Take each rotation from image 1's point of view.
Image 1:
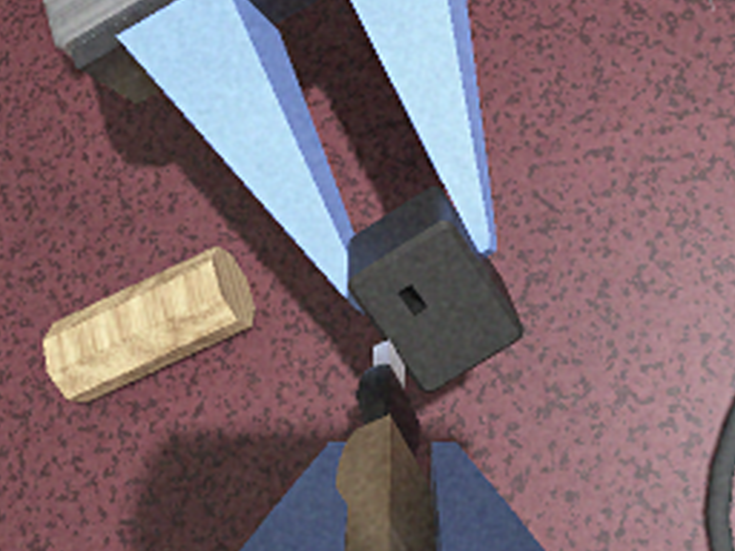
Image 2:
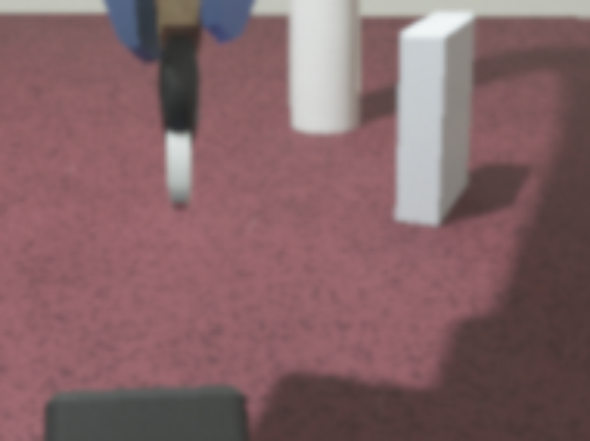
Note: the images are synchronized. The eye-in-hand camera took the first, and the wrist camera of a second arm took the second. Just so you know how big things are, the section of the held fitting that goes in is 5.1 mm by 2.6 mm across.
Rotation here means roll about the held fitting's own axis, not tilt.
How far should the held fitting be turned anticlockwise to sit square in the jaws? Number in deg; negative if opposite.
-26
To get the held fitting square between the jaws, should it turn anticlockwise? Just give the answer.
no
